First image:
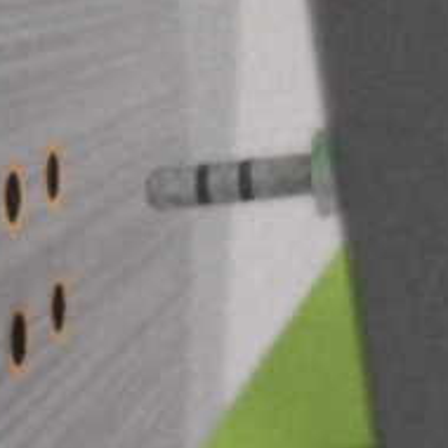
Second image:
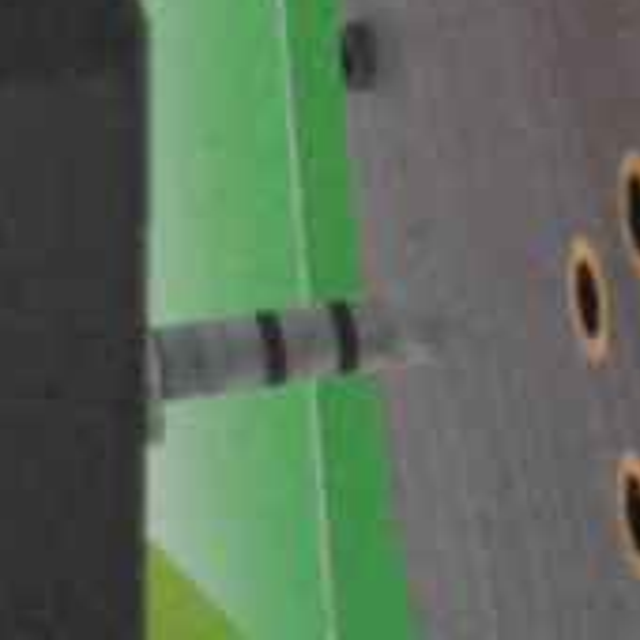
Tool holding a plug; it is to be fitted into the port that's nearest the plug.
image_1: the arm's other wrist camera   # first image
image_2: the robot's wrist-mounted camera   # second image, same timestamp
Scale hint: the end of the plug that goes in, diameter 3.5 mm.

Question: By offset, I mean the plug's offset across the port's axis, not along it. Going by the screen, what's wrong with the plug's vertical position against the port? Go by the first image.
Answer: It's low
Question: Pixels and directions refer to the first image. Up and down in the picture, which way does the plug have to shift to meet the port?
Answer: Up
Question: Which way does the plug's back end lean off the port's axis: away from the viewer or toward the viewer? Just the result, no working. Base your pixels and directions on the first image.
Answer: toward
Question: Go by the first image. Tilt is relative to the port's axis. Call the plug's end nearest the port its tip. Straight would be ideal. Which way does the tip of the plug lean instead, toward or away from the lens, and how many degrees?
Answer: Away from the lens, 3°
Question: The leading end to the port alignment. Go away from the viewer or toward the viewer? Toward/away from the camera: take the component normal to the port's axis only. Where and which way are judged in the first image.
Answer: away
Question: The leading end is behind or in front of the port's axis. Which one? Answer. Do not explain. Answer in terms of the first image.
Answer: in front
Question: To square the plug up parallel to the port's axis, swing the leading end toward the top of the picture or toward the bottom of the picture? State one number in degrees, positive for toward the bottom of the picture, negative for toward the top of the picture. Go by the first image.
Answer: -1
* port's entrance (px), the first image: [52, 176]
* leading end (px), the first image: [150, 190]
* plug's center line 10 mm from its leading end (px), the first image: [271, 177]
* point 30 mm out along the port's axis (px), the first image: [415, 143]
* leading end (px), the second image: [435, 322]
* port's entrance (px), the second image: [588, 298]
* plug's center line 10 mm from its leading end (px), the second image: [230, 354]
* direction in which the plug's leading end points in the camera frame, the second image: [0.99, -0.13, 0.10]
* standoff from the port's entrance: 8.1 mm
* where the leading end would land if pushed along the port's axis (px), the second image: [601, 307]
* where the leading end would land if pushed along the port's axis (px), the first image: [49, 199]
